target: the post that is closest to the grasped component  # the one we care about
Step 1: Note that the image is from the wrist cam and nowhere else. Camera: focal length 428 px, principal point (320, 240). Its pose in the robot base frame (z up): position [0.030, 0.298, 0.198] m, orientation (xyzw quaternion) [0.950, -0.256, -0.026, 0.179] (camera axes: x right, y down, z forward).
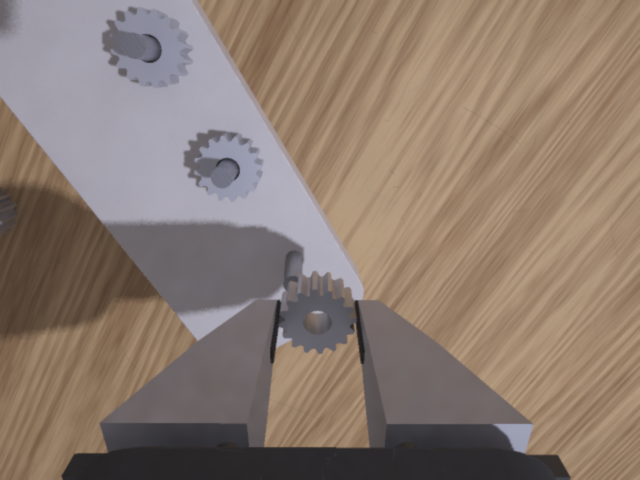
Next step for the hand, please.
Swing the grasped component's rear end 2° to the right and 4° toward the viewer, pivoting on its leading end. Shift the grasped component 9.1 mm to the left and 1.4 mm away from the viewer. Then push it straight on.

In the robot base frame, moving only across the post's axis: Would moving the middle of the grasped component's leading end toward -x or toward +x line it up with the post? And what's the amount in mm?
-x, 8.6 mm

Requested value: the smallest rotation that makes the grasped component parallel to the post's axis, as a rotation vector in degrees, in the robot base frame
[-3, 4, 0]

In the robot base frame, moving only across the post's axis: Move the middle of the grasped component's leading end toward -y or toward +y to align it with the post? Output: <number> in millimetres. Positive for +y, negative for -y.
+3.2

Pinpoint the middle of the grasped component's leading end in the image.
(317, 302)

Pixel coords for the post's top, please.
(292, 284)

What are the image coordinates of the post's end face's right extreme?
(302, 284)

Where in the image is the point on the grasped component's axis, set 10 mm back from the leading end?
(317, 319)

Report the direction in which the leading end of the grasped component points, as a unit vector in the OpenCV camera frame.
[0.00, -0.43, 0.90]

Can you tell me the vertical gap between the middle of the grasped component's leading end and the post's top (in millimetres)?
17.4 mm

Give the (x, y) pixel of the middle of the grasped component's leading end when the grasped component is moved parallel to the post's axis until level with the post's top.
(315, 280)

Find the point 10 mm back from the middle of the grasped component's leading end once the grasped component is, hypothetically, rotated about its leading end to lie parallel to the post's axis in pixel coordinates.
(318, 317)

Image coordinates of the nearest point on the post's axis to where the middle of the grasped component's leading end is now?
(292, 306)
